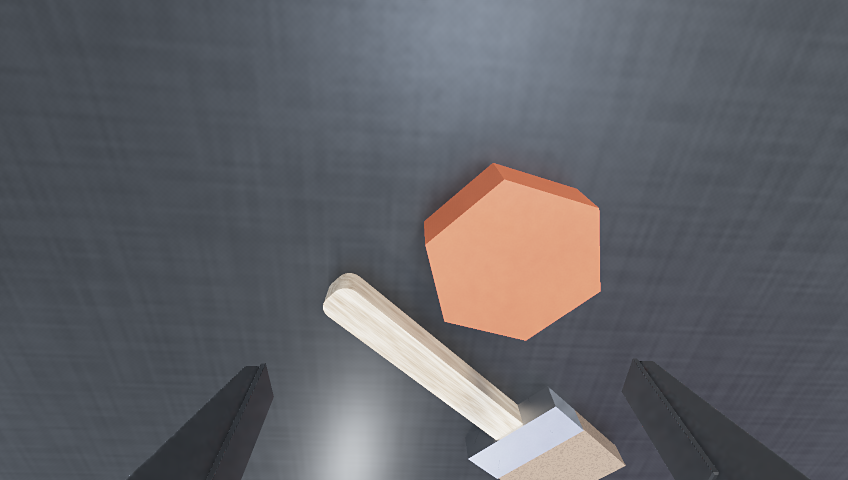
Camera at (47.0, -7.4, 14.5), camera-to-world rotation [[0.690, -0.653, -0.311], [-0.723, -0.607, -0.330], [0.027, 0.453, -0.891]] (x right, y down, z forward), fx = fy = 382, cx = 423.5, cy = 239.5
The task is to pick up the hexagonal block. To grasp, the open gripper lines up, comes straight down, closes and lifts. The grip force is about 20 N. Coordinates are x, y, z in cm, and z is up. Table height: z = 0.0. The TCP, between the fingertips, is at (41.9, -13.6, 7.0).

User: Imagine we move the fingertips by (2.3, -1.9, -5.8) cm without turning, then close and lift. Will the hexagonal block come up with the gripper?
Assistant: Yes
